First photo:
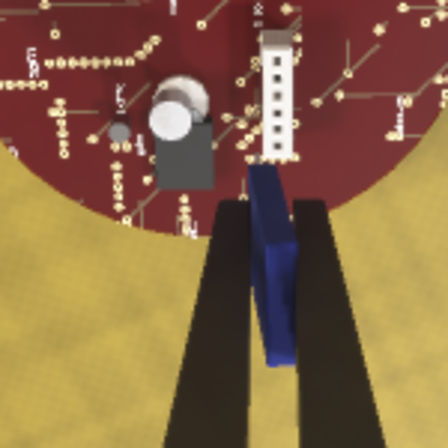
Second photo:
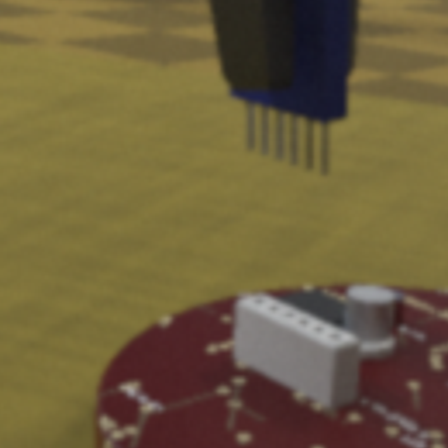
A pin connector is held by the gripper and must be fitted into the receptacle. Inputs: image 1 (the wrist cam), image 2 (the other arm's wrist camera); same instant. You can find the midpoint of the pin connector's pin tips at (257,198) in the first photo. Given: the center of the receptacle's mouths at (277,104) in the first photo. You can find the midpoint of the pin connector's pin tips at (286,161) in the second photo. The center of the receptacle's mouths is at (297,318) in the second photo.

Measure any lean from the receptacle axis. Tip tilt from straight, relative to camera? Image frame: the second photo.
4° away from the camera.

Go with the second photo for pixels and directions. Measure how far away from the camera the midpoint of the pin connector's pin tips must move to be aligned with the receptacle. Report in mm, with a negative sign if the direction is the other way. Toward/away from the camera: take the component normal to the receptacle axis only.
-6.8

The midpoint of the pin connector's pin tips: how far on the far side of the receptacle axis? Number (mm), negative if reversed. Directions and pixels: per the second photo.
6.8

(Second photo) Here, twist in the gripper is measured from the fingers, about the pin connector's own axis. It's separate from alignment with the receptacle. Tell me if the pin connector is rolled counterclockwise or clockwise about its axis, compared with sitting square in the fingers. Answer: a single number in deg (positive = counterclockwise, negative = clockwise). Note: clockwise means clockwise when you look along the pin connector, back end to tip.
0

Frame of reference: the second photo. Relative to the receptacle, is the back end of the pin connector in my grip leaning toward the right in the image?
No
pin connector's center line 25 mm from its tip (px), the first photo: (278,290)
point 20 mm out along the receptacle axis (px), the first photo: (278,162)
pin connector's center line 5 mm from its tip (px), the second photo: (286,120)
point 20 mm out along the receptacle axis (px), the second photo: (310,148)
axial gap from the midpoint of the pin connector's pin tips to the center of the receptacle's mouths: 16.7 mm
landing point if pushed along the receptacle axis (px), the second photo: (276,295)
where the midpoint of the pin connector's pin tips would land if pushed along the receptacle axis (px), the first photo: (257,148)
